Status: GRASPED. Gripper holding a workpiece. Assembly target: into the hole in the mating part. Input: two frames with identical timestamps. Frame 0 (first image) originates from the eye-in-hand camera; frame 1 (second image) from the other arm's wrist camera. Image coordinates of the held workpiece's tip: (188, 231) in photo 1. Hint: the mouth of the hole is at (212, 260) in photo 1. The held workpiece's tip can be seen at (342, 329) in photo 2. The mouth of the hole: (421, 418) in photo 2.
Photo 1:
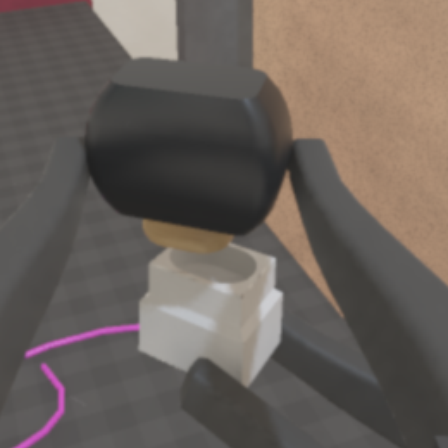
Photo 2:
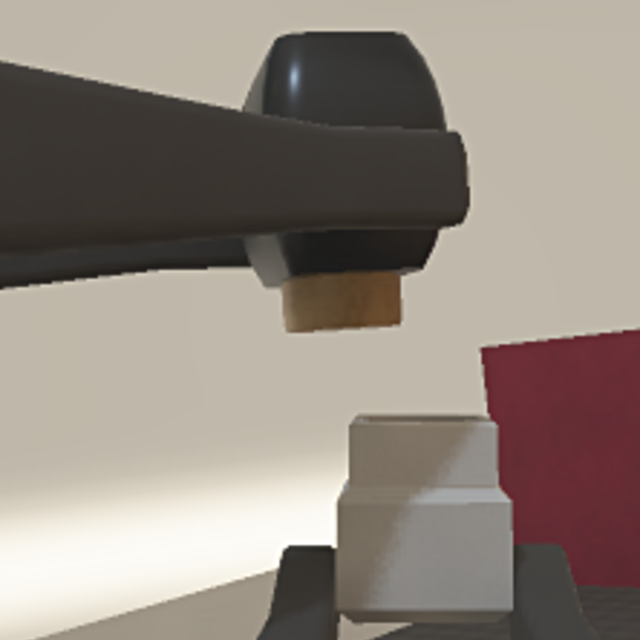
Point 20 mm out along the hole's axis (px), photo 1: (215, 178)
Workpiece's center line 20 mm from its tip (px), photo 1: (189, 145)
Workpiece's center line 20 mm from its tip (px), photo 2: (332, 176)
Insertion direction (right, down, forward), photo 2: [0.01, 1.00, -0.03]
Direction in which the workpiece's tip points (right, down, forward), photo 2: [0.06, 1.00, -0.02]
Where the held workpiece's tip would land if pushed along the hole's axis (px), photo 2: (343, 418)
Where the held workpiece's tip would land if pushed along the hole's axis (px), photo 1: (187, 280)
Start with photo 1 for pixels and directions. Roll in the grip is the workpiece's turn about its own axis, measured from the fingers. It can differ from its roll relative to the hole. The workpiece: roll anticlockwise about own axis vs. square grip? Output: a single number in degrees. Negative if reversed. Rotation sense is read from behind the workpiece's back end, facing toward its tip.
-17
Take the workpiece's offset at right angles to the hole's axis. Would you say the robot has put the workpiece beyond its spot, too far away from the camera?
No
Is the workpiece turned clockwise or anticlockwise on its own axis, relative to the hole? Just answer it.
Anticlockwise
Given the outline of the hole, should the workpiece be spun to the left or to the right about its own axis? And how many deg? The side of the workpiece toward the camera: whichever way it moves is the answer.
14° left
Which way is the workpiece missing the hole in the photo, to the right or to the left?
It's missing it to the left.
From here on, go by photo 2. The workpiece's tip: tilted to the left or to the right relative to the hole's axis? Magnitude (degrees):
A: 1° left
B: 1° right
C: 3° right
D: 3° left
C
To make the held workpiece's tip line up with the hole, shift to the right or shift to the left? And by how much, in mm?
10.1 mm right
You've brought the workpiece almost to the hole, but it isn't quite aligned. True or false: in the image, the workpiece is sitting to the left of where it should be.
True
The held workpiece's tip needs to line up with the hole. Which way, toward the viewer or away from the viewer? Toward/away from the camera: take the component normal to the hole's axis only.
Toward
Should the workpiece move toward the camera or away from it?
toward
